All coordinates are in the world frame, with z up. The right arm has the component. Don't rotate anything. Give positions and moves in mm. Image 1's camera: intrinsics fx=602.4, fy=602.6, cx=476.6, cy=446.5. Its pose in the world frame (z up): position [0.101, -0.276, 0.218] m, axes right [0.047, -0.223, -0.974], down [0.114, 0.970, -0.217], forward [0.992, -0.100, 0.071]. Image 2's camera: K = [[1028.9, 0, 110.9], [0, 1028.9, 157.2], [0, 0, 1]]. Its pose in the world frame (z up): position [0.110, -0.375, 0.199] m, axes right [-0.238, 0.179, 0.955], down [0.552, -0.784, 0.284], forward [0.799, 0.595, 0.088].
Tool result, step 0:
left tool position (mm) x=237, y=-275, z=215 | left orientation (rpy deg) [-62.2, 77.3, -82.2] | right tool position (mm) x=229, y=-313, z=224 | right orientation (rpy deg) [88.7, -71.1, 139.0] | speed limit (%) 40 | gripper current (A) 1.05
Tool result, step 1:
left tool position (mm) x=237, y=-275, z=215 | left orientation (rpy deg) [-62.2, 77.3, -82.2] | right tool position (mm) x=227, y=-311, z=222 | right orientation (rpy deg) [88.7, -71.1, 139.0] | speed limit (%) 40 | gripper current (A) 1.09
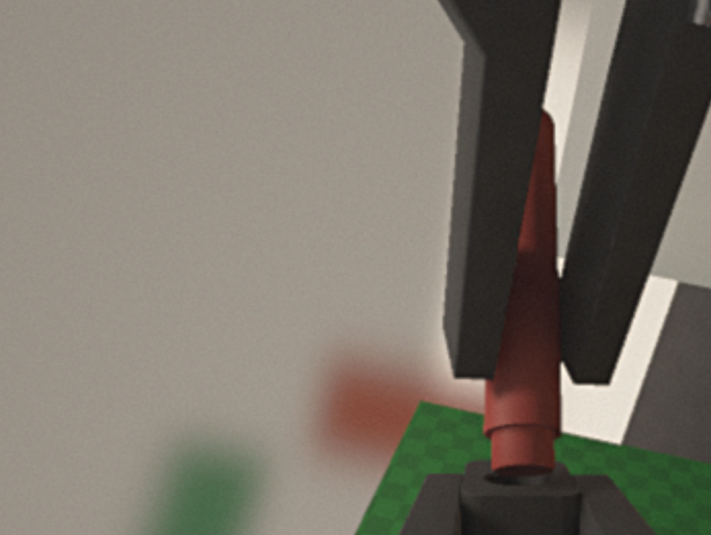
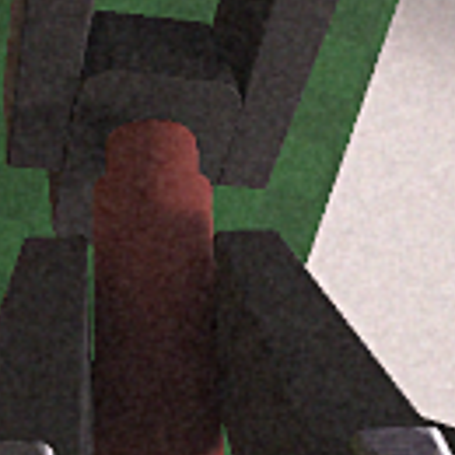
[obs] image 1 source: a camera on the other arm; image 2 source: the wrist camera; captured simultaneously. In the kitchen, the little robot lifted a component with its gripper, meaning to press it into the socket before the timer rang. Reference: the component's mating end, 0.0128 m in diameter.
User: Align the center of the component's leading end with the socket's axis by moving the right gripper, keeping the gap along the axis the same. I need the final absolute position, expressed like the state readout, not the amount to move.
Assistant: x=232, y=-312, z=224
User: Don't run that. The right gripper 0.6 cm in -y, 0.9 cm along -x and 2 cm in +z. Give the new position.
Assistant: x=218, y=-317, z=242
